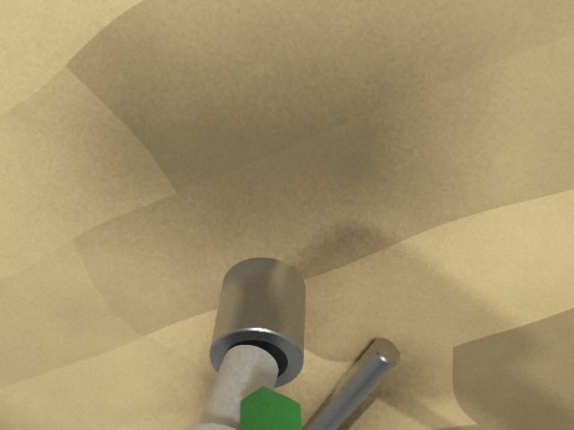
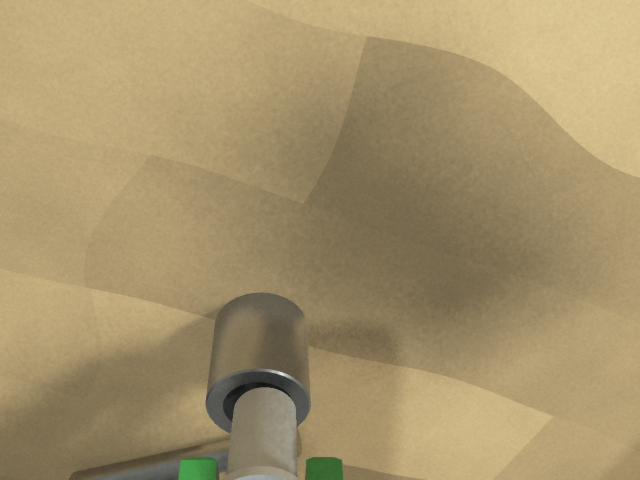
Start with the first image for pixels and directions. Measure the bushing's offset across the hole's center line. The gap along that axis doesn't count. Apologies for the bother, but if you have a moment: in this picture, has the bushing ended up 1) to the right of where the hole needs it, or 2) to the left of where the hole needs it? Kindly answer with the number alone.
2
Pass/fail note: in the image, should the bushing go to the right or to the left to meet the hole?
To the right
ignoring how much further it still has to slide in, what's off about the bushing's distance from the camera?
it's too close
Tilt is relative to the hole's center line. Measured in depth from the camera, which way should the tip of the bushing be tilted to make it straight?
Toward the camera
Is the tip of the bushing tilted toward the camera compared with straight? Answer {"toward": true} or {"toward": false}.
{"toward": false}
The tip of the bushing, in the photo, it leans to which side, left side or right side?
right
